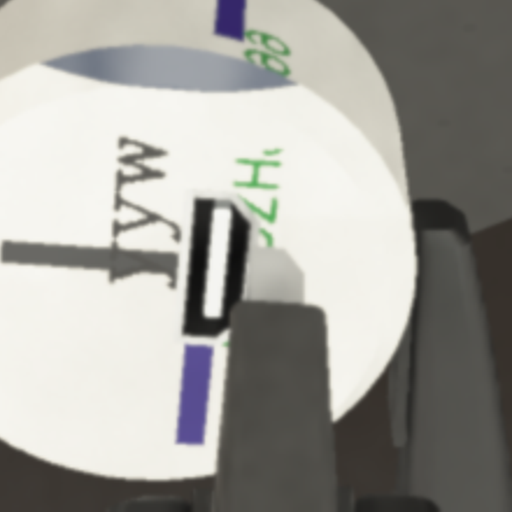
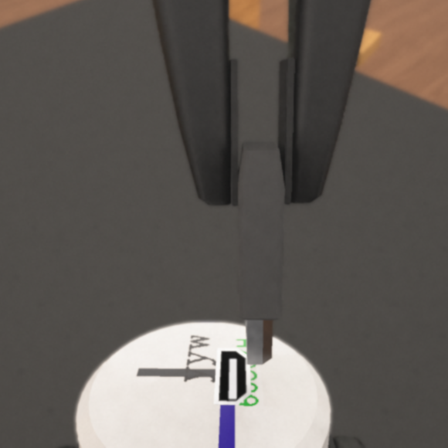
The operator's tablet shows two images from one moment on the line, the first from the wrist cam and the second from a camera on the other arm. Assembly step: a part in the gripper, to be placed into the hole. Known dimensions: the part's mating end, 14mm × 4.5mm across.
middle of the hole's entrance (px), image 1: (216, 269)
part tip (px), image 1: (270, 321)
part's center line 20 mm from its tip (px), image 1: (269, 493)
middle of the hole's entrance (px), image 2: (232, 374)
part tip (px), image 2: (258, 344)
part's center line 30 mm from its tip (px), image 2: (259, 186)
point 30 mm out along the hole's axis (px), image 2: (232, 229)
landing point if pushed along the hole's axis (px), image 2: (257, 373)
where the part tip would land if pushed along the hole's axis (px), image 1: (271, 270)
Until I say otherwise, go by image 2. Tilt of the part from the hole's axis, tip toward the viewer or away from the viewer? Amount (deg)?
toward, 6°
